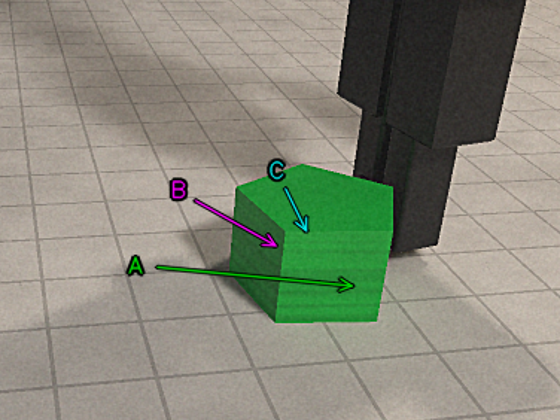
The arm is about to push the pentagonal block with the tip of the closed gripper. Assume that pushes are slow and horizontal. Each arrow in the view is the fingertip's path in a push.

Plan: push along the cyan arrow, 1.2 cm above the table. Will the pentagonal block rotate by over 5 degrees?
No
